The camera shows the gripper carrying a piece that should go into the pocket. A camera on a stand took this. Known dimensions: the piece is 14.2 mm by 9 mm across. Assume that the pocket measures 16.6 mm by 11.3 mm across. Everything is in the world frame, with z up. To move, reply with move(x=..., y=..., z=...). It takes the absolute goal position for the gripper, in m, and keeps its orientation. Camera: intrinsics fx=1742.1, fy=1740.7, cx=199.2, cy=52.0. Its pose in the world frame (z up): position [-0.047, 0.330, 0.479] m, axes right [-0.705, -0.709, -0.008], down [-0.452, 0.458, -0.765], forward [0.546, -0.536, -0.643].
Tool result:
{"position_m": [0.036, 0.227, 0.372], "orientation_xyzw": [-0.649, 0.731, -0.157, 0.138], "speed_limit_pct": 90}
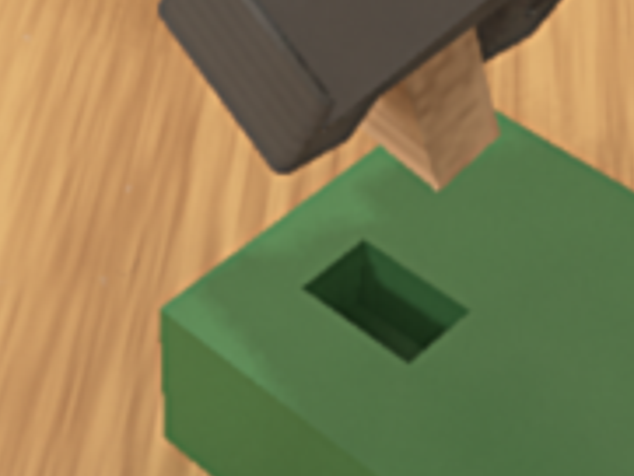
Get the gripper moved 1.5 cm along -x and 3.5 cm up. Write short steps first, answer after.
Now at [0.036, 0.227, 0.372]
Move by [-0.015, 0.000, 0.035]
x: 0.036 - 0.015 = 0.021
y: 0.227 + 0.000 = 0.227
z: 0.372 + 0.035 = 0.407
So: move(x=0.021, y=0.227, z=0.407)
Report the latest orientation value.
[-0.649, 0.731, -0.157, 0.138]
